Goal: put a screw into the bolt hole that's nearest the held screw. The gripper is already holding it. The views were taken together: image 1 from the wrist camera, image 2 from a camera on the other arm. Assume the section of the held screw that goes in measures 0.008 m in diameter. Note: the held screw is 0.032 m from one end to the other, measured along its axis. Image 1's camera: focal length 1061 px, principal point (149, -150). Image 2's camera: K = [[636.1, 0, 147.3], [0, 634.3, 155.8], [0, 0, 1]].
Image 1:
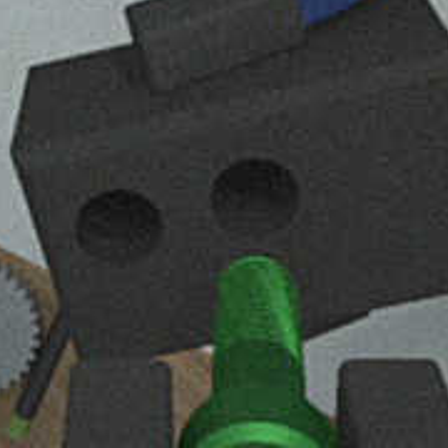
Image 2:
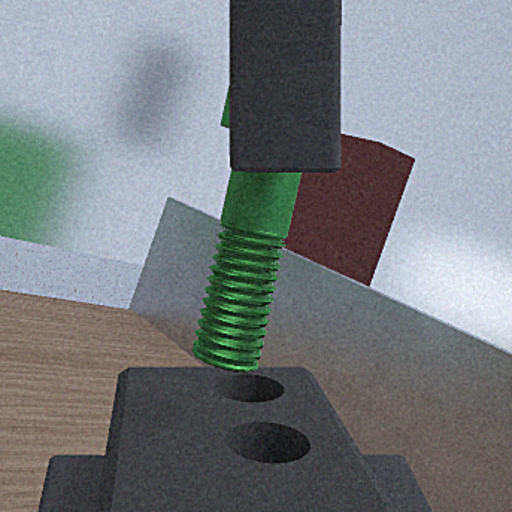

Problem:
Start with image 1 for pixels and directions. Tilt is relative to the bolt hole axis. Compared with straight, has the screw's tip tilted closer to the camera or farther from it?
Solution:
Farther from the camera.
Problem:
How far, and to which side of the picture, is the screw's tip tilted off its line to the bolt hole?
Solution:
4° to the right
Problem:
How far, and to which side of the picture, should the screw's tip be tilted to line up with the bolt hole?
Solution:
4° to the left
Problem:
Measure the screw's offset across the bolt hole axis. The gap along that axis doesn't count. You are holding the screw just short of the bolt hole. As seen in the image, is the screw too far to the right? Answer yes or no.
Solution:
No
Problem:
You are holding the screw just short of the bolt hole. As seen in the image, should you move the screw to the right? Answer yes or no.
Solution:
Yes
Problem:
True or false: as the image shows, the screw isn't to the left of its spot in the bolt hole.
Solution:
False
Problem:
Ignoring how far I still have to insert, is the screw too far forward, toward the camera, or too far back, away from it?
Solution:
It's too far back.
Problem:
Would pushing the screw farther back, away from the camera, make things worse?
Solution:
Yes
